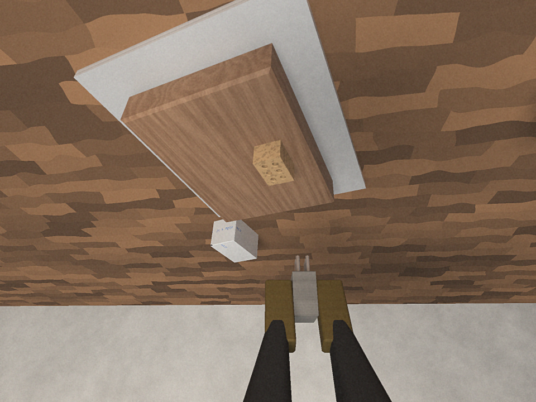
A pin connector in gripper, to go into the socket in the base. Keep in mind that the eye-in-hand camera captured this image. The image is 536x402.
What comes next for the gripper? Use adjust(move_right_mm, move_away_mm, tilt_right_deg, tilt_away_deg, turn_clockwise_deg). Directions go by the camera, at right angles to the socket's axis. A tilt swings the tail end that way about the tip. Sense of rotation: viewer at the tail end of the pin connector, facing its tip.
adjust(-9.6, -31.0, -2, -4, -23)
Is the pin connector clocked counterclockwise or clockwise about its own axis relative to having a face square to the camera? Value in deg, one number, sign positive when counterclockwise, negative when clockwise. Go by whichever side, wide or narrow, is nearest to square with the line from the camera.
-6
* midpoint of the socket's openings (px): (274, 172)
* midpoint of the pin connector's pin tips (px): (301, 259)
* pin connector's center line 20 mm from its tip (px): (304, 315)
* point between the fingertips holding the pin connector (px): (303, 285)
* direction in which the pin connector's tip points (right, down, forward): [0.00, -0.87, 0.50]
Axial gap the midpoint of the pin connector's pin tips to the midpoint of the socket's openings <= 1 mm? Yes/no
no
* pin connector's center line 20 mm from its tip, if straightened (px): (302, 314)
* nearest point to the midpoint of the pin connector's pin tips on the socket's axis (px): (272, 216)
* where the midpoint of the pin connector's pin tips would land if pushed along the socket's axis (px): (300, 221)
